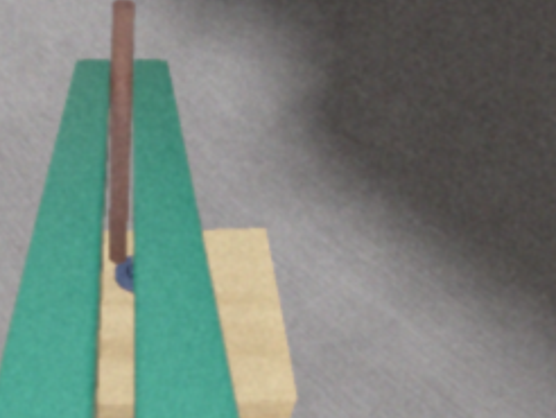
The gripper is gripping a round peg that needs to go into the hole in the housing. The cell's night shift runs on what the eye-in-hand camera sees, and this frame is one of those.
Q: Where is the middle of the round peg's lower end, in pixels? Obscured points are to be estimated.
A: (117, 257)
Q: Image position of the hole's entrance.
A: (138, 270)
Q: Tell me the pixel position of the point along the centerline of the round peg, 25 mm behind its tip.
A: (119, 179)
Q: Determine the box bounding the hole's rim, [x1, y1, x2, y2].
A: [125, 261, 150, 280]
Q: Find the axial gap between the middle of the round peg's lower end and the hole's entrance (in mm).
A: 9.6 mm
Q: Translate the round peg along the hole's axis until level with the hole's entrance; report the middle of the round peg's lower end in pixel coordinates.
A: (118, 283)
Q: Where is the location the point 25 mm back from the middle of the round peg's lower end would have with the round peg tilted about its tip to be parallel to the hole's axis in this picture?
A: (116, 179)
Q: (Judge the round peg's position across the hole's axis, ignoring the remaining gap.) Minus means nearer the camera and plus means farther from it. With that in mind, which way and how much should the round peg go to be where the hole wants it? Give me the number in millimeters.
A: +3.9 mm
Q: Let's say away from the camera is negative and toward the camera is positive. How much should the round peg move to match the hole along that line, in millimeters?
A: -3.9 mm
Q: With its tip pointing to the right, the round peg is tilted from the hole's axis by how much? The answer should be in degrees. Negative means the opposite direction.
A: -1
